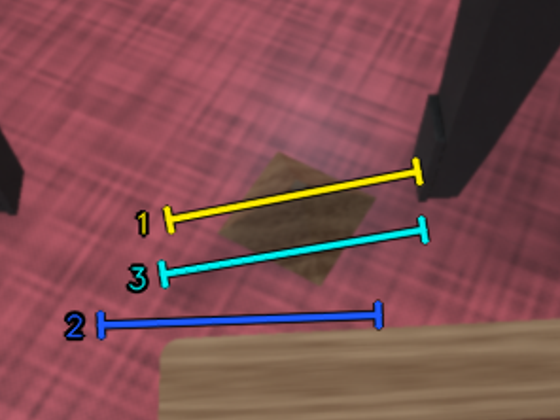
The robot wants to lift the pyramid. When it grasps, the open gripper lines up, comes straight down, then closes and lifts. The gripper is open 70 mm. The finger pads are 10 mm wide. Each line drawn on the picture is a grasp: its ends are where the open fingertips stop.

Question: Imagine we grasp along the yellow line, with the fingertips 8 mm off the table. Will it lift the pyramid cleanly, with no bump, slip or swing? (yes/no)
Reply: no
